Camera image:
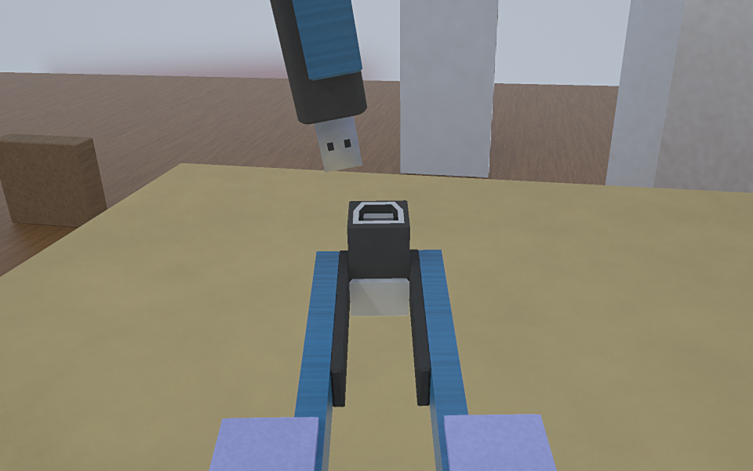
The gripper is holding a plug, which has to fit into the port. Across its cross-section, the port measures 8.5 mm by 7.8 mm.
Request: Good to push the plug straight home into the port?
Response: Not yet. Tilt the plug's rear end 8° right and 4° away from the camera, pivoting on its tip. Twist it 6° clockwise, as seen from its rear end. Shift the plug 7 mm right and 4 mm towards the camera. Then guide it straight in.
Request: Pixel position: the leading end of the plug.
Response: (342, 162)
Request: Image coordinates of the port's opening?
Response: (378, 212)
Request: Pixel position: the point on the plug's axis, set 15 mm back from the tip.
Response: (329, 95)
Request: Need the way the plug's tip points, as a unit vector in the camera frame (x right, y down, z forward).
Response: [0.15, 0.83, 0.54]
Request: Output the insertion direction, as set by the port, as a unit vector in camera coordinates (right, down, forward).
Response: [0.01, 0.87, 0.49]
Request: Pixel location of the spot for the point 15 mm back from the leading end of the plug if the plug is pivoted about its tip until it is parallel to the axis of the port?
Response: (339, 93)
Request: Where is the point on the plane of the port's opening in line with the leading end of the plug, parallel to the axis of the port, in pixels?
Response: (344, 205)
